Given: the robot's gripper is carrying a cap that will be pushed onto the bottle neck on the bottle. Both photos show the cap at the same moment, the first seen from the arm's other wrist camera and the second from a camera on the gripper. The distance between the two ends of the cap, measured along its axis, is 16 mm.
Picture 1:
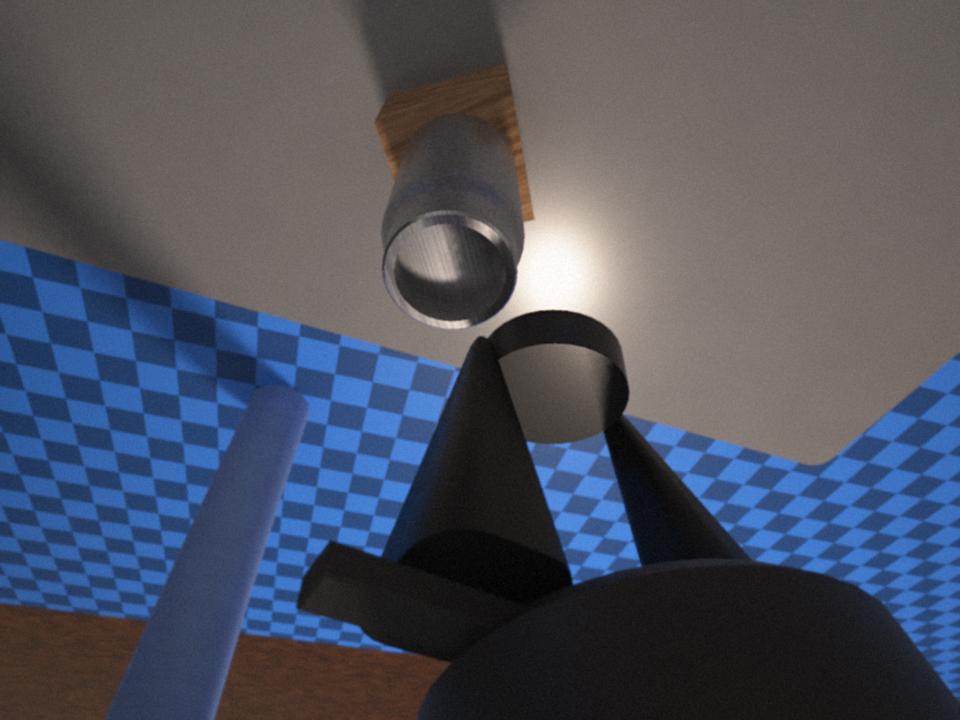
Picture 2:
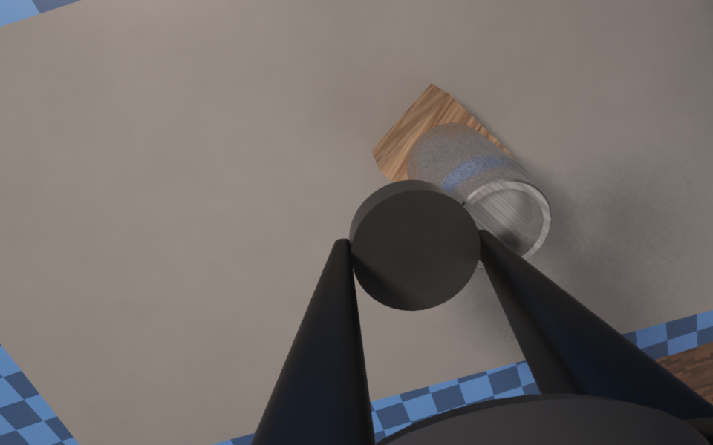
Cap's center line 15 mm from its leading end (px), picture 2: (415, 252)
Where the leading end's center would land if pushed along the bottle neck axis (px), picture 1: (547, 342)
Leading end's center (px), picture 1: (550, 363)
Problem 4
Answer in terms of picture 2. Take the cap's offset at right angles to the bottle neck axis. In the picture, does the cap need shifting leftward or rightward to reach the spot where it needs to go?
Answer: It needs shifting rightward.
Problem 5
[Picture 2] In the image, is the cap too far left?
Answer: Yes
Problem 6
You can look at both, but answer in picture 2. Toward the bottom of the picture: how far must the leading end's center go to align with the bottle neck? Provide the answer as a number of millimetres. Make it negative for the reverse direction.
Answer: 2.3
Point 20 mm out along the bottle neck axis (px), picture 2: (521, 249)
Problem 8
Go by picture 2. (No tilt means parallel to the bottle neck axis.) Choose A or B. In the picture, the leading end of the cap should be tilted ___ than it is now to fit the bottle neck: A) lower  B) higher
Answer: B
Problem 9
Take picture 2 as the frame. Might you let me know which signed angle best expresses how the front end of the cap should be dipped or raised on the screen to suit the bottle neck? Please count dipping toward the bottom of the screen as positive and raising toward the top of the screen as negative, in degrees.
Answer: -6°
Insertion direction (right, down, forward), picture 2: [-0.07, -0.42, 0.91]
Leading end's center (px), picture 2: (408, 238)
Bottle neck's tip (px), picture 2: (502, 227)
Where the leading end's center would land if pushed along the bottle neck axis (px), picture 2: (403, 226)
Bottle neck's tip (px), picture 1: (449, 275)
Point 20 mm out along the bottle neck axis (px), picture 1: (446, 310)
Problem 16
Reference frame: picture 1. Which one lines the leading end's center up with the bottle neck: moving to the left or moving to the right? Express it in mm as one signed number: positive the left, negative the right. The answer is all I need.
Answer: 31.8
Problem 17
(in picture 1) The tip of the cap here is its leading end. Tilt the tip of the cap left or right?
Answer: Left
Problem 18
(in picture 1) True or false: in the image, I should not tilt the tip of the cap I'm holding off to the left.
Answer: False
